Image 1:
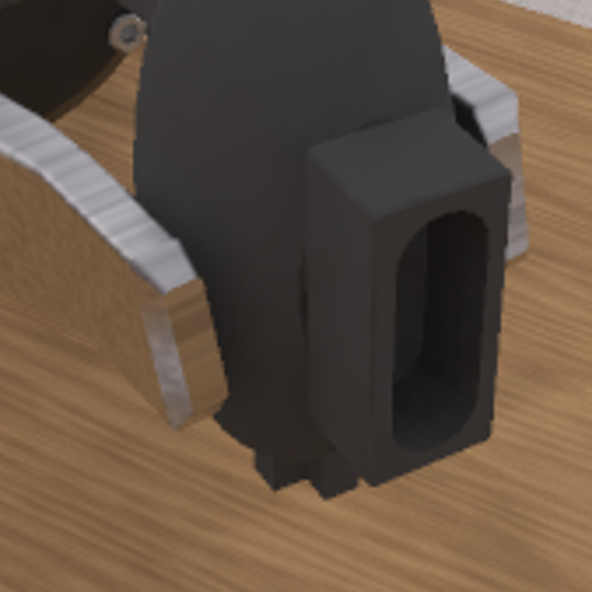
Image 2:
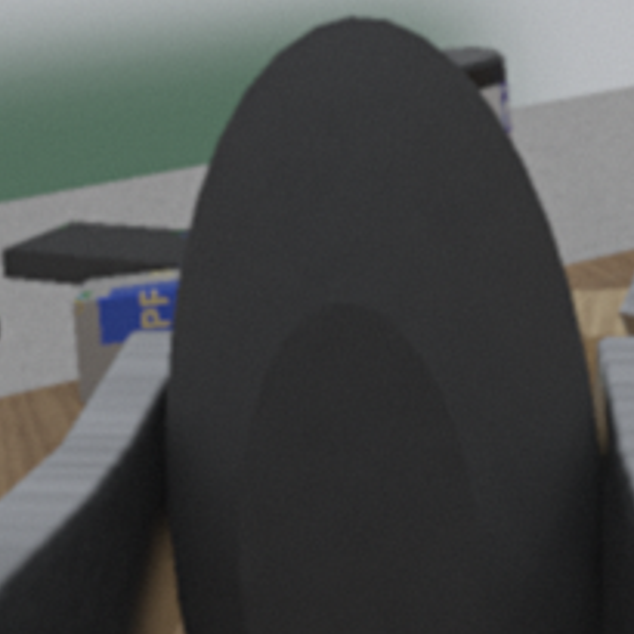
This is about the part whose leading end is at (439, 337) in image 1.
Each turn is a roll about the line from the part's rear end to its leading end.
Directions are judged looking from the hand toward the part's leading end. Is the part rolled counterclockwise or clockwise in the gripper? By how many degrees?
6.1 degrees counterclockwise
